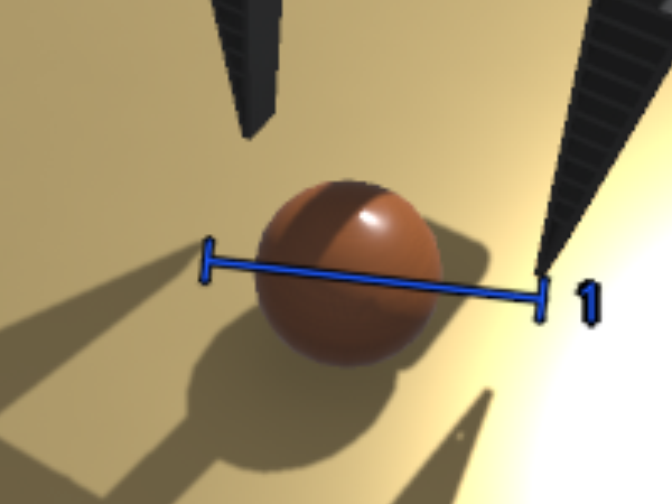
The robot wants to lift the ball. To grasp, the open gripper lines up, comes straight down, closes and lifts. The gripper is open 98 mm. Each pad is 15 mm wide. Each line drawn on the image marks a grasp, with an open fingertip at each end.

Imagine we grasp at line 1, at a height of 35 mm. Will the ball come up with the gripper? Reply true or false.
true
